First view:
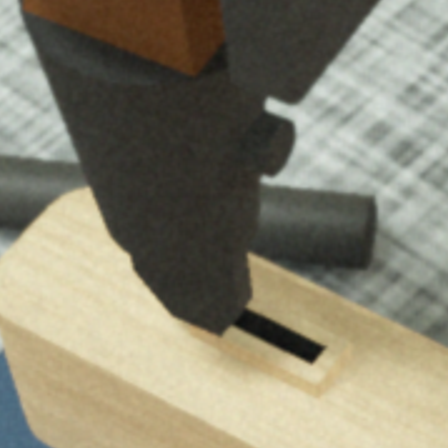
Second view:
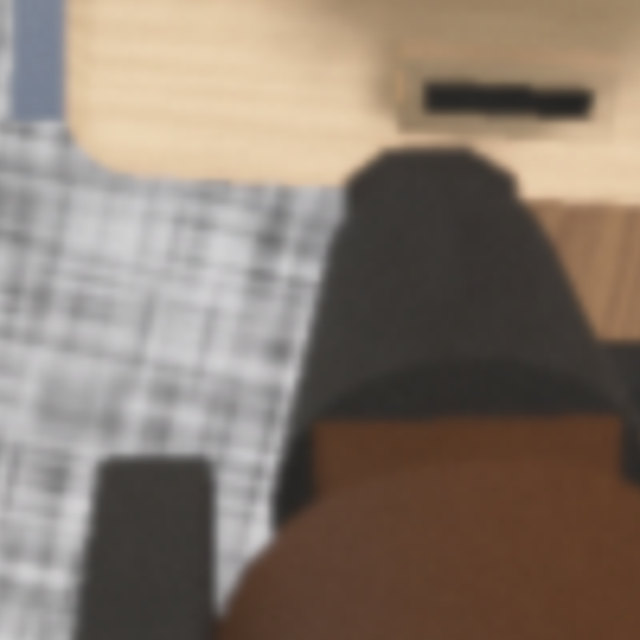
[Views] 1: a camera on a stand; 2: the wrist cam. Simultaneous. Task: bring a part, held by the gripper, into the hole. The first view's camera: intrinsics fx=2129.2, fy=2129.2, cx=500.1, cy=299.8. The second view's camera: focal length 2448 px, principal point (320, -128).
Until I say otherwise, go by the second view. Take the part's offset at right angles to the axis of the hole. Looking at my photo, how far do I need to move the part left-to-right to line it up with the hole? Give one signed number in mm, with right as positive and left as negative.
+6.1 mm
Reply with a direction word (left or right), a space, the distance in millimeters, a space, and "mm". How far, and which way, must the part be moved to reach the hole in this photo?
right 6.1 mm
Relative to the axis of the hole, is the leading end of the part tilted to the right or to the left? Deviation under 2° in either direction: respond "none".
none
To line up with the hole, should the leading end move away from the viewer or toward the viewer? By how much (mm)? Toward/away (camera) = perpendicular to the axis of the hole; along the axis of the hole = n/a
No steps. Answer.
toward, 2.6 mm
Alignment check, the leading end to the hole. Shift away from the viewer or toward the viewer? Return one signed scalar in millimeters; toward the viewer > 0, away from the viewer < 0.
+2.6
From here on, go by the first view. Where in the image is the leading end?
(198, 322)
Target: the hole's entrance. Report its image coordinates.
(268, 331)
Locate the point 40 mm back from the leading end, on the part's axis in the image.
(151, 33)
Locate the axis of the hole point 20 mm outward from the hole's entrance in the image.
(247, 198)
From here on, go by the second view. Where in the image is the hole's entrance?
(507, 100)
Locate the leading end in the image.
(425, 152)
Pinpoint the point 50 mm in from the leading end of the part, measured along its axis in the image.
(475, 578)
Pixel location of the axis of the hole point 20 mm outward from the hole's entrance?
(526, 233)
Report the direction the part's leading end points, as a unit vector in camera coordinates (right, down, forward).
[-0.01, -0.33, 0.95]
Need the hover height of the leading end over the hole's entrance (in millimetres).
1.7 mm
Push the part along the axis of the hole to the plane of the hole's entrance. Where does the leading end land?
(425, 142)
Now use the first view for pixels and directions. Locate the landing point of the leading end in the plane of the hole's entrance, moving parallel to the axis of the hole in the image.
(200, 333)
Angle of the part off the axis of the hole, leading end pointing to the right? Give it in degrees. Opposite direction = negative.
-1
